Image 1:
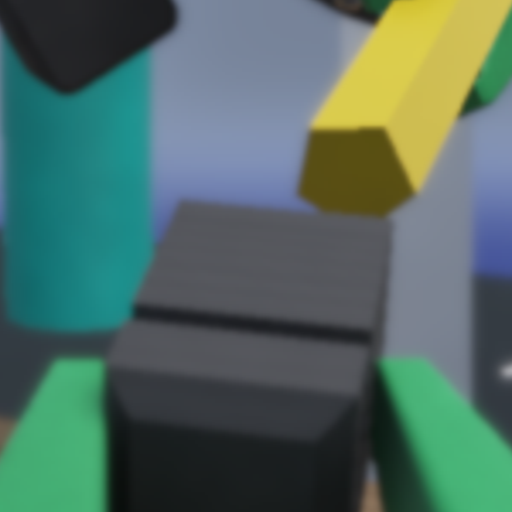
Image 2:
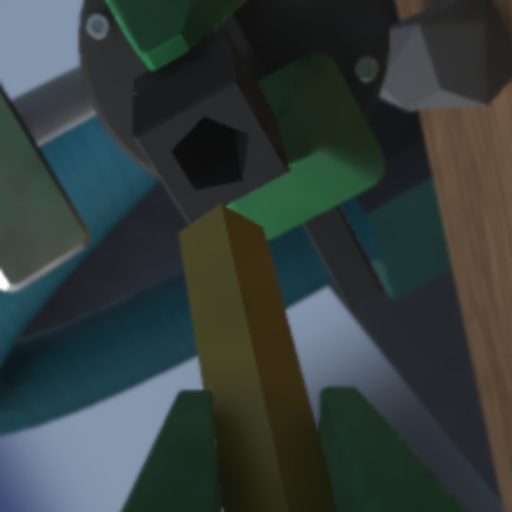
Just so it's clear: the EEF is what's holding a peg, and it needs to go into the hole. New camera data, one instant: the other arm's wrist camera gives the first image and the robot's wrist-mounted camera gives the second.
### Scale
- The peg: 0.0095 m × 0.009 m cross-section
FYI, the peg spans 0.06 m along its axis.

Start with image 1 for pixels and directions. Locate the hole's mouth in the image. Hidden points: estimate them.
[282, 303]
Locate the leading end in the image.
[353, 176]
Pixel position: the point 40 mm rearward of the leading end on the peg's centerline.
[452, 5]
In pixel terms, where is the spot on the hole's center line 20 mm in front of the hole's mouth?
[319, 179]
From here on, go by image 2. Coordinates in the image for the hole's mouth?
[212, 154]
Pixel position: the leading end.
[220, 241]
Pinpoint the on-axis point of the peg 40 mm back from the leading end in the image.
[274, 497]
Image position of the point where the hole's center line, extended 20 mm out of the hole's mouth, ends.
[222, 224]
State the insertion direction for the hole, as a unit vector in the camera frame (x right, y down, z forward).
[-0.02, -0.50, 0.87]
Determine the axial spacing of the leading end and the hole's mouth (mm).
18 mm
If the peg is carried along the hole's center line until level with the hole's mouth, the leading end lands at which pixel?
[212, 178]
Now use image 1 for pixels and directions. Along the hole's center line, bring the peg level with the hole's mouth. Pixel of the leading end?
[324, 288]
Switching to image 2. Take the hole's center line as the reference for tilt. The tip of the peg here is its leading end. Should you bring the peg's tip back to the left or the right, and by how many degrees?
The right, 2°
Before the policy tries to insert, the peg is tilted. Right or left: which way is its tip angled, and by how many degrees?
Left, 2 degrees
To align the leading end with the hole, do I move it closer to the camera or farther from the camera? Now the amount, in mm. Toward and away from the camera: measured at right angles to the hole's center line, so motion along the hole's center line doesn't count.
closer, 3 mm
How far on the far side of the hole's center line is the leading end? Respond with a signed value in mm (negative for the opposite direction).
+3
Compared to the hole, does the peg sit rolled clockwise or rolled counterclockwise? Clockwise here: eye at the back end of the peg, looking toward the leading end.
clockwise
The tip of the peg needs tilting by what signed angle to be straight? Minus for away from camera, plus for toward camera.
-7°
